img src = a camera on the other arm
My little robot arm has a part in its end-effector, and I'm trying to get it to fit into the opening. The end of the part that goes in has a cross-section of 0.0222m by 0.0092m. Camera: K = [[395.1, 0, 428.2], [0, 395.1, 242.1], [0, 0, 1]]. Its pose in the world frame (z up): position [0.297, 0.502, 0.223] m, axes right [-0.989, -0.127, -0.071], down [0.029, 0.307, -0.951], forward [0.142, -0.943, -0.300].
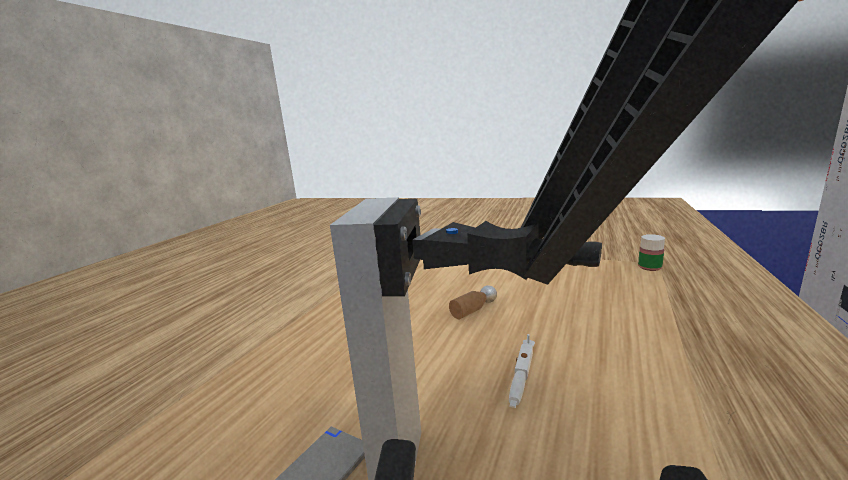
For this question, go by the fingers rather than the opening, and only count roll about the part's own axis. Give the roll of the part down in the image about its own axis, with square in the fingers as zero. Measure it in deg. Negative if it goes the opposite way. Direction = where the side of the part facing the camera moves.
-18

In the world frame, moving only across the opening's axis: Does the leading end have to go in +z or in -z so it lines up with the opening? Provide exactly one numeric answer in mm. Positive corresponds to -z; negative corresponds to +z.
-1.9

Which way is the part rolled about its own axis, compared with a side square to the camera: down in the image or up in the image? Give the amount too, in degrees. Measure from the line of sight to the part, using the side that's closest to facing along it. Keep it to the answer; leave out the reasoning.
17° down

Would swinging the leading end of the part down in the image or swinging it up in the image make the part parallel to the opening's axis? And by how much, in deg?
5° down

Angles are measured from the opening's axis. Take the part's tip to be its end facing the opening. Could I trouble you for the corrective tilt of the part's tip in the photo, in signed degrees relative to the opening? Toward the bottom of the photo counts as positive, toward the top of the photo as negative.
+5°

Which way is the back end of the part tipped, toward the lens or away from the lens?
Toward the lens

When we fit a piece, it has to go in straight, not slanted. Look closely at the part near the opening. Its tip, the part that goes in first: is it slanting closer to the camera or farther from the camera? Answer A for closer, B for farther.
B

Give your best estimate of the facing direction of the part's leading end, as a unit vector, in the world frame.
[0.95, -0.32, -0.01]

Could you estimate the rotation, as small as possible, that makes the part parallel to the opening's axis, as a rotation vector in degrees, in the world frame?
[0, -1, 18]

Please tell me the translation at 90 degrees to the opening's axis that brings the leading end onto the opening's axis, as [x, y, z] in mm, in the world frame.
[0.0, 4.1, 1.9]

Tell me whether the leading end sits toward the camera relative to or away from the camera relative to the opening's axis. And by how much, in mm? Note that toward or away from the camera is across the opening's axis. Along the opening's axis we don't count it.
Unclear from this view: probably between 0.0 mm and 11.0 mm away. A closer look or another angle would help.

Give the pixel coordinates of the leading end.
(423, 242)

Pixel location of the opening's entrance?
(412, 241)

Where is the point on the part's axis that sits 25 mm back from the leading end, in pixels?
(473, 246)

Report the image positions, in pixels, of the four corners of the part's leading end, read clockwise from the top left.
(412, 239), (432, 228), (433, 245), (413, 258)

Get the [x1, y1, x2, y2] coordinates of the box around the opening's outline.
[406, 224, 417, 261]

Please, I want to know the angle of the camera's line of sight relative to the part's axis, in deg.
63

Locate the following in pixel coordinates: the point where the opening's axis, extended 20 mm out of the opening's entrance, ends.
(455, 240)

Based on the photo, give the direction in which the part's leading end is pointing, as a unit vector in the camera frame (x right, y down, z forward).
[-0.90, -0.06, 0.44]

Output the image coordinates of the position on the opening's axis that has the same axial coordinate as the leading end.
(421, 241)

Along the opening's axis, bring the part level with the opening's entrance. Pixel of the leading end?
(414, 243)
